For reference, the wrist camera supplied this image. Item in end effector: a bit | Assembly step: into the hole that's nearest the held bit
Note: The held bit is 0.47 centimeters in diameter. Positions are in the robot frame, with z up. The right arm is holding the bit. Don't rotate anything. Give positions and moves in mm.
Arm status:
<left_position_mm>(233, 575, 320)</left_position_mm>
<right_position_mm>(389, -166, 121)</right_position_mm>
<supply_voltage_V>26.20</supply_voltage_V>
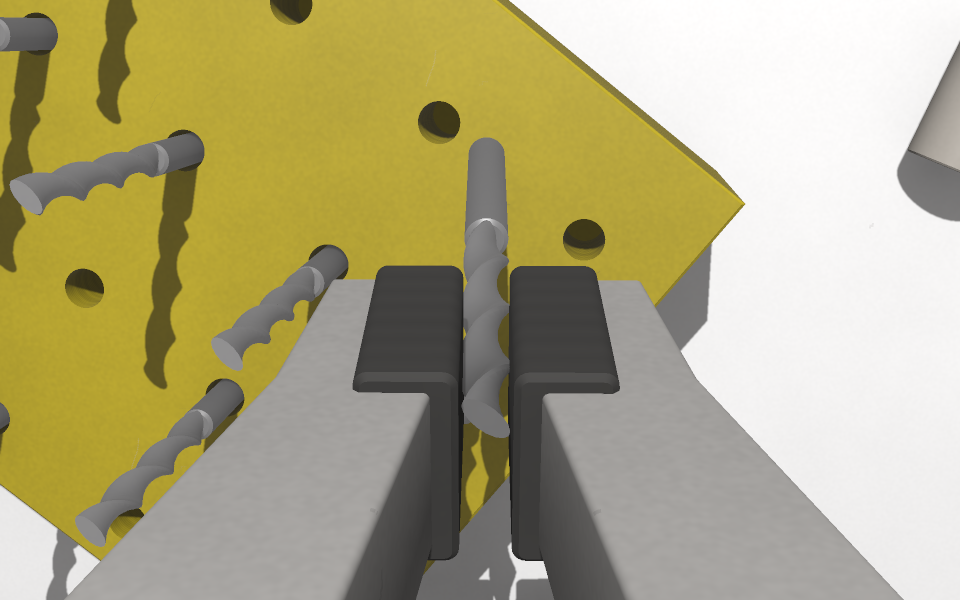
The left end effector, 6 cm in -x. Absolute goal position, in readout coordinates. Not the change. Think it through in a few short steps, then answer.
Now at (233, 575, 320)
Move by (-60, 0, 0)
x: 233 - 60 = 173
y: 575 + 0 = 575
z: 320 + 0 = 320
Answer: (173, 575, 320)
